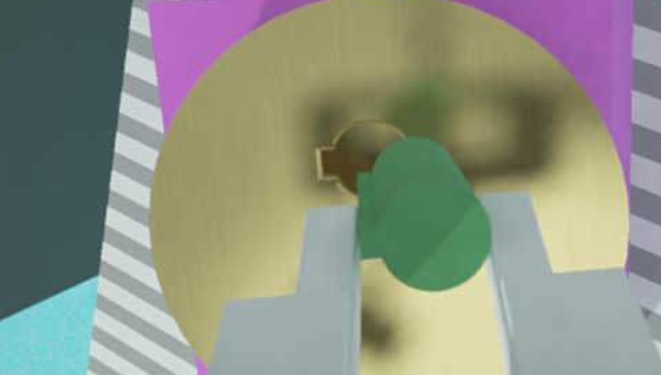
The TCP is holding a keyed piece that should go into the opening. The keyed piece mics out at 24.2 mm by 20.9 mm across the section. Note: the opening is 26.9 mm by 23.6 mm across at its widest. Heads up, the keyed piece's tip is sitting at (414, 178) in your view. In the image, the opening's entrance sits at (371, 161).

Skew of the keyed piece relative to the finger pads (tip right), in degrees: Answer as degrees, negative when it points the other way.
-3.6

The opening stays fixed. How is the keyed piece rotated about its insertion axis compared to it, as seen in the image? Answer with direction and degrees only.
counterclockwise 1.5 degrees

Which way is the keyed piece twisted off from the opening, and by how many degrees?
Counterclockwise, 1.5°

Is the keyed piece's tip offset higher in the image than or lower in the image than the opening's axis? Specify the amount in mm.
4.7 mm higher

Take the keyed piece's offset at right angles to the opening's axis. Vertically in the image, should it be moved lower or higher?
Lower

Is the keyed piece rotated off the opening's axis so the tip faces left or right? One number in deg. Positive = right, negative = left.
-5.3

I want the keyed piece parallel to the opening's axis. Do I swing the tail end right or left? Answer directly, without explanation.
Left

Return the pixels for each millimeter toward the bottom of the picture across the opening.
3.3

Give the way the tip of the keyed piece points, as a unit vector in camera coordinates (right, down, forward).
[-0.09, -0.21, 0.97]

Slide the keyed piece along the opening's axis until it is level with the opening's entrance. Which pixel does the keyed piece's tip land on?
(415, 146)

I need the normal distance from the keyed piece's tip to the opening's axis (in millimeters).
14.2
